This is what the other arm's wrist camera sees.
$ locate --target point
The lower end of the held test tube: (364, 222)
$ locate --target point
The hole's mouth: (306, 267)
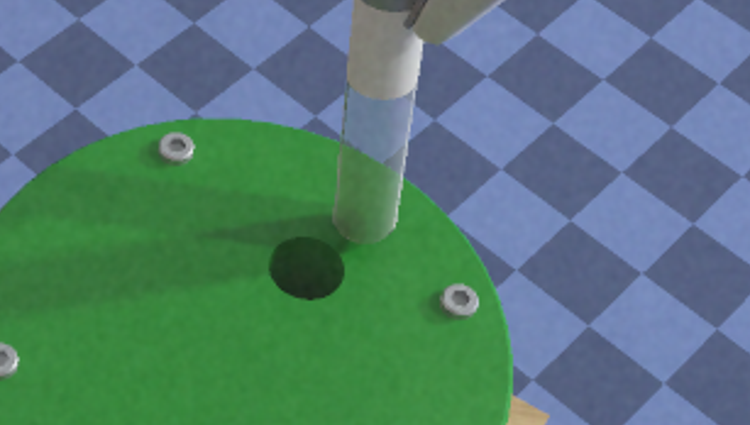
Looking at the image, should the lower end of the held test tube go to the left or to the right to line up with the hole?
left
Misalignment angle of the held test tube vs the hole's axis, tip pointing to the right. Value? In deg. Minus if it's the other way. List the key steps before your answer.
Tip at (364, 222)
30 mm back along its center line: (380, 88)
If it were straight, that would be at (400, 104)
The difference has a component of 23.6 px to the left
At about 6.64 px/mm, that's 23.6 / 6.64 = 3.6 mm
Its back end leans asin(3.6 / 30) = 7° that way, so its tip points to the right
=> 7
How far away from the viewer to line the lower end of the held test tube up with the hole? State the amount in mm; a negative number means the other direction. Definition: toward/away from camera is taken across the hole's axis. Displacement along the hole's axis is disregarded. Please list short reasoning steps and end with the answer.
Tip at (364, 222), hole at (306, 267)
Gap along the axis ≈ 2.8 mm
Pushed straight in, it lands at (361, 232)
Its miss has a component of 48.7 px away from the viewer
Scale that way ≈ 4.78 px/mm
Offset = 48.7 / 4.78 = 10.2 mm
=> -10.2
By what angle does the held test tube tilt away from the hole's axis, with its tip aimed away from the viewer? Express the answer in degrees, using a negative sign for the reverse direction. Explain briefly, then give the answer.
If it were straight, the held test tube would be seen about 38° from end-on
It's seen about 43° from end-on
Its back end leans 43 - 38 = 5° away from the viewer, so its tip points toward the viewer
=> -5
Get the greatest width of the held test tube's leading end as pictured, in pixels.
57 px
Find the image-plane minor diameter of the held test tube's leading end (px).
42 px
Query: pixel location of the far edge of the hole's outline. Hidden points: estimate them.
(315, 238)
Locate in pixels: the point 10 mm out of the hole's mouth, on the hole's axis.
(315, 232)
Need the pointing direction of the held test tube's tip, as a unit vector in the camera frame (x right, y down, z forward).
[0.06, 0.58, 0.81]
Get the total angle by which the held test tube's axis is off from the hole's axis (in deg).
8 degrees
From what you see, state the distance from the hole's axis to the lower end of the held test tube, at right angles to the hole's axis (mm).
12.5 mm
